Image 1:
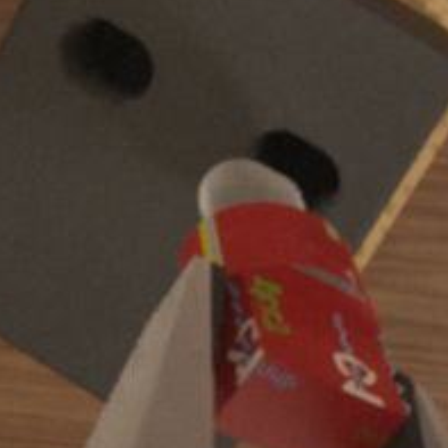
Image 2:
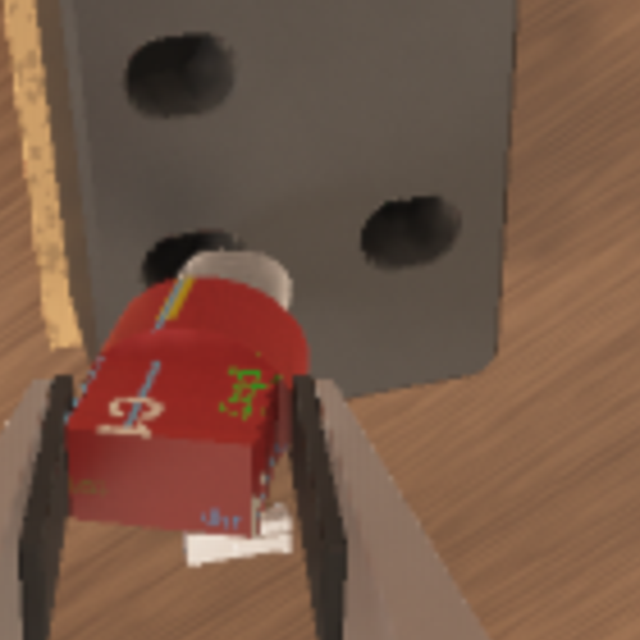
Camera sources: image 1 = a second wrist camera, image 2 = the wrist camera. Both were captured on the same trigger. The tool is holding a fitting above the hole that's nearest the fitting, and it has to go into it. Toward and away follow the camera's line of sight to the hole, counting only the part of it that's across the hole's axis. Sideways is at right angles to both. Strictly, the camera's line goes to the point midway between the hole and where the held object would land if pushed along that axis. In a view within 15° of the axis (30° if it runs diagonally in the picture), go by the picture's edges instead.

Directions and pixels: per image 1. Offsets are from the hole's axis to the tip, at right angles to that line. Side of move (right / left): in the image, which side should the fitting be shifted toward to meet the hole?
Right
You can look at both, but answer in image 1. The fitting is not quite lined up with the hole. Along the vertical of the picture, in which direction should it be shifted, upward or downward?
Upward
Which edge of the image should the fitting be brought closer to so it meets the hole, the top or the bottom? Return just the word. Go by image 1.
top
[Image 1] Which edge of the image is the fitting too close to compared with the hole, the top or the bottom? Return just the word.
bottom
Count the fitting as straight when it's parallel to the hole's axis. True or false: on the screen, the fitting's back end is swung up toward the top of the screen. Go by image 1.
False
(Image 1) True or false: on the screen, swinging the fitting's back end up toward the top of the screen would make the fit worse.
False
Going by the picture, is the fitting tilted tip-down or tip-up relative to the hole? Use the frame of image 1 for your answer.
tip-up
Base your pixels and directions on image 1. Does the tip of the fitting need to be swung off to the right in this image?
Yes.
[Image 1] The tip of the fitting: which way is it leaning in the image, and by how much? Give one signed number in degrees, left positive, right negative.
17°
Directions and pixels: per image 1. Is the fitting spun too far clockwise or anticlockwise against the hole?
clockwise
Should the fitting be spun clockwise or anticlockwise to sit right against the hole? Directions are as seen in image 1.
anticlockwise
